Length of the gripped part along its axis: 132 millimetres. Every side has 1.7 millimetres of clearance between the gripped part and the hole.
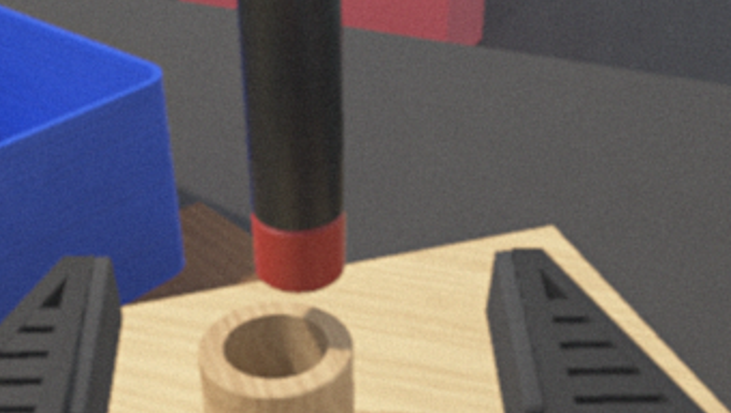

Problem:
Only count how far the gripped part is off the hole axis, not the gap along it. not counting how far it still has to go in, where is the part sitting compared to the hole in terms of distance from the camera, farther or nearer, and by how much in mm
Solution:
farther, 5.1 mm
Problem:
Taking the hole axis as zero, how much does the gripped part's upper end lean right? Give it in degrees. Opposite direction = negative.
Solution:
0
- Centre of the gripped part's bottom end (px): x=300, y=271
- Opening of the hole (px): x=275, y=345
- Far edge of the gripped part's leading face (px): x=299, y=251
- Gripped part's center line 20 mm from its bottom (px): x=296, y=171
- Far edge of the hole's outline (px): x=274, y=314
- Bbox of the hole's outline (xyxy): [222, 314, 328, 379]
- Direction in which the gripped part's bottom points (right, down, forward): [0.03, 0.80, 0.59]
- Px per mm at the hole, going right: 5.6
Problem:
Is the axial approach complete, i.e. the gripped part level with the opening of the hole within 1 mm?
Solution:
No
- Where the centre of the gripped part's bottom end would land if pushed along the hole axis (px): x=302, y=326
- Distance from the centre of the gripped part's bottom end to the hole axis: 7.3 mm
